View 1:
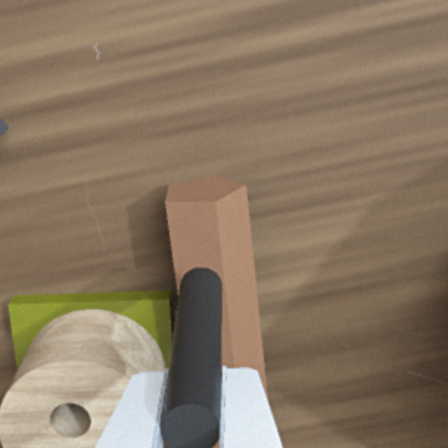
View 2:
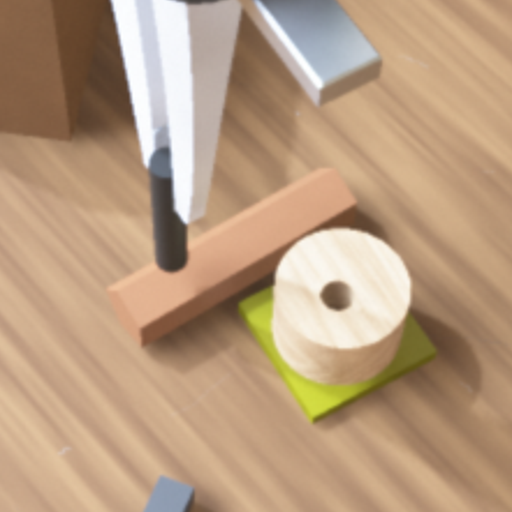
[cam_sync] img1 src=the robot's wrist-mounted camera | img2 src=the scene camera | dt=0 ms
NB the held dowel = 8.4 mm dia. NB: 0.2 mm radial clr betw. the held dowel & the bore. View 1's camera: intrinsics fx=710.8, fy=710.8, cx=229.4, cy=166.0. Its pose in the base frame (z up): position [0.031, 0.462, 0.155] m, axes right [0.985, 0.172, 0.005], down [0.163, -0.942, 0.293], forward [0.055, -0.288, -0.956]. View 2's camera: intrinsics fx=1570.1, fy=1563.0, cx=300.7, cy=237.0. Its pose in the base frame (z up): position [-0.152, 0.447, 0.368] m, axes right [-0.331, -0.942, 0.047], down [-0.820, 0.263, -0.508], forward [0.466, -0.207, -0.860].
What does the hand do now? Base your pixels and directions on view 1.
Shift the held dowel 20 mm left and 37 mm away from the camera. Then slide it straight in.

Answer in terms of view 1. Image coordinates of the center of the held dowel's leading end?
(201, 286)

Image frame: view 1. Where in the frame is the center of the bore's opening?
(70, 420)

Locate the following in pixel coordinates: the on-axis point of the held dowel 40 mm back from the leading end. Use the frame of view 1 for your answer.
(192, 412)

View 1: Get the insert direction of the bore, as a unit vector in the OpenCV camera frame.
[0.00, -0.29, 0.96]

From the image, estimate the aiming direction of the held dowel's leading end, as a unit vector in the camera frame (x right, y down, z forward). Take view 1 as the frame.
[-0.01, -0.29, 0.96]

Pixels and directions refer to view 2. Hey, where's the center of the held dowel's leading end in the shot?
(171, 258)

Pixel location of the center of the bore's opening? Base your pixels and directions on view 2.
(337, 295)

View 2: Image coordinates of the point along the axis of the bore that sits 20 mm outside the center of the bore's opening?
(343, 255)

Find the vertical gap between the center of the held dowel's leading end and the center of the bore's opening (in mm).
1 mm

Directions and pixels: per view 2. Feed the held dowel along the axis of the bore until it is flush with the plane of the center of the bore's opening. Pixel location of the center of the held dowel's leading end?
(171, 260)

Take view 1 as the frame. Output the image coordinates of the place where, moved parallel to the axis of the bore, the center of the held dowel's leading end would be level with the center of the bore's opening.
(201, 284)

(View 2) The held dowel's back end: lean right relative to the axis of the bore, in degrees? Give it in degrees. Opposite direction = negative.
0
